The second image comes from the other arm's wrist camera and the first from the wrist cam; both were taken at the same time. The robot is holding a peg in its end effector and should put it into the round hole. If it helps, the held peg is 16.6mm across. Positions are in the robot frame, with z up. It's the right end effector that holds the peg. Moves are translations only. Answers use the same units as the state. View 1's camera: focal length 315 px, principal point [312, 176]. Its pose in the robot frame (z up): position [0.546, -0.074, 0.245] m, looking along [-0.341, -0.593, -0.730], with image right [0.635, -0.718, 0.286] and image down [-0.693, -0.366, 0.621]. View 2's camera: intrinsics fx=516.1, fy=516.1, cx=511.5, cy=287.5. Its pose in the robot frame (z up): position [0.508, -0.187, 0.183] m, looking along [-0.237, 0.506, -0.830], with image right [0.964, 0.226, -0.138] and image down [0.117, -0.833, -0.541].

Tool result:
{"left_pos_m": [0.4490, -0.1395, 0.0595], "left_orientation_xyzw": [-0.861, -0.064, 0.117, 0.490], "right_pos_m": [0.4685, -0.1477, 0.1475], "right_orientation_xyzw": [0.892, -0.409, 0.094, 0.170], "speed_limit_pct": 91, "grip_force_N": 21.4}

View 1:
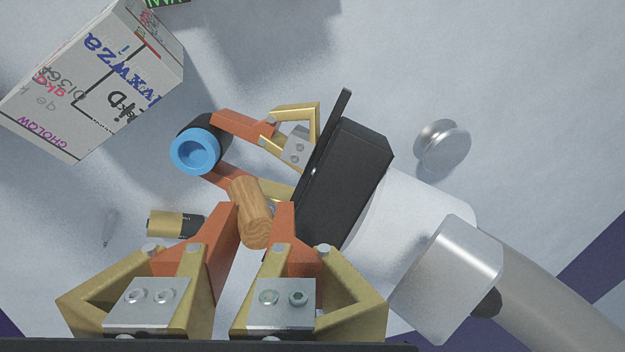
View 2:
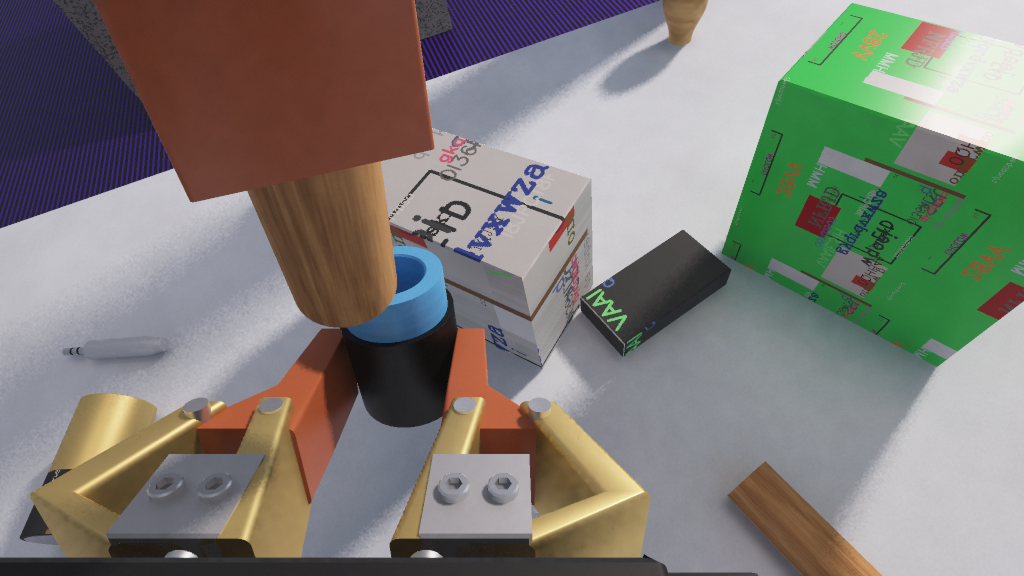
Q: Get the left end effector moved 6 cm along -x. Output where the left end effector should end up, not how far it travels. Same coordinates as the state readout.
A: [0.3890, -0.1395, 0.0595]
